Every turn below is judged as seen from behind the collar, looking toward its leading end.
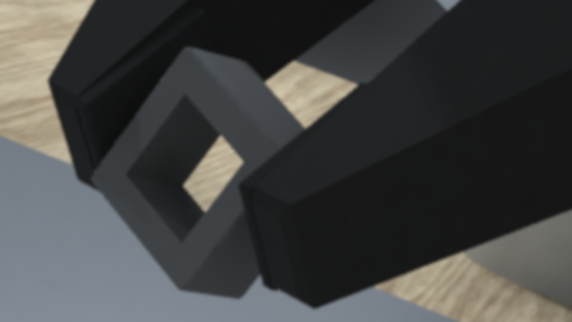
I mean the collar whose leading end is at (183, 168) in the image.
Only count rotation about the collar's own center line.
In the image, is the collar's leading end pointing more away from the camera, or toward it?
Toward
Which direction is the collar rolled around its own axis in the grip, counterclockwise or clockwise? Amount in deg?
Counterclockwise, 19.1 degrees
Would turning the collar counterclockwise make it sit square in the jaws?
No
